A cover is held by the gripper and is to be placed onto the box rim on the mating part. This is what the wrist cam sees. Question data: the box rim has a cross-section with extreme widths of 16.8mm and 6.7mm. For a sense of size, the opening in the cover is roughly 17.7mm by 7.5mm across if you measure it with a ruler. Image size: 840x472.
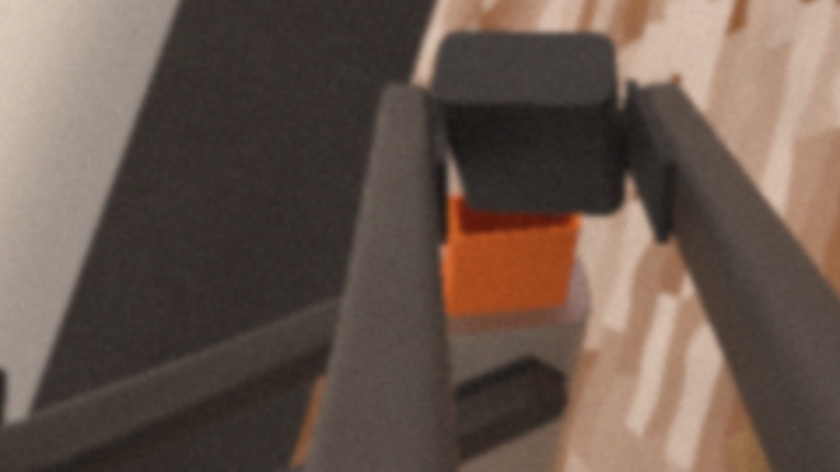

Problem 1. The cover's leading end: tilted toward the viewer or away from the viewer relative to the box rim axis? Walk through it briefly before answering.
Leading end at (545, 180)
20 mm back along its center line: (527, 90)
If it were straight, that would be at (560, 84)
The difference has a component of 8.6 px toward the viewer
At about 7.19 px/mm, that's 8.6 / 7.19 = 1.2 mm
Its tail end leans asin(1.2 / 20) = 3° that way, so its leading end points away from the viewer
Final answer: away
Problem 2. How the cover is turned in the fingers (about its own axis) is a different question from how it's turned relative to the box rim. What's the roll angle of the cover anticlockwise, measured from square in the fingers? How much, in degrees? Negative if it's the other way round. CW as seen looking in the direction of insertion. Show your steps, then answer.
Across its leading end, its midline runs from (466, 178) to (627, 183)
Square in the fingers, that would run from (465, 188) to (627, 173)
So it's rolled about 9° clockwise
Final answer: -9
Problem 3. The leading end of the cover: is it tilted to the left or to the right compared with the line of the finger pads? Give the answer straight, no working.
right
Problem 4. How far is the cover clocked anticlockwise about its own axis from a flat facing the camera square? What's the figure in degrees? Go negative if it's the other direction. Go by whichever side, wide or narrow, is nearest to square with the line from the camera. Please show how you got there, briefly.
Across its leading end, its midline runs from (466, 178) to (627, 183)
Square to the camera, that would run from (466, 196) to (625, 165)
So it's rolled about 15° clockwise
Final answer: -15
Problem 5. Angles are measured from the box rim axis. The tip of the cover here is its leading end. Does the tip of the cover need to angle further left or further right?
Further left
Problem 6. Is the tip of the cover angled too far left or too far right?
Too far right
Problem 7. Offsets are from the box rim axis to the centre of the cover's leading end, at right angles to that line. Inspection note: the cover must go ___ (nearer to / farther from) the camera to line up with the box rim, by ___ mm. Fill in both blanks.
Farther from, 1.8 mm
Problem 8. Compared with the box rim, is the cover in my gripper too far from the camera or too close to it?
It's too close to the camera.
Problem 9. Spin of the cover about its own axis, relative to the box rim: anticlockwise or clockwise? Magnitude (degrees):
15° clockwise
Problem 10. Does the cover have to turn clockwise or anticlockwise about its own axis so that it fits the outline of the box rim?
anticlockwise
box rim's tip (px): (514, 211)
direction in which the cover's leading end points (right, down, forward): [0.18, 0.54, 0.82]
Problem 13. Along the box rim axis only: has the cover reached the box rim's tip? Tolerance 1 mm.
no
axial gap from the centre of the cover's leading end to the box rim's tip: 10.9 mm
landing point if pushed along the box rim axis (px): (538, 227)
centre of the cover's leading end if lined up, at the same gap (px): (519, 165)
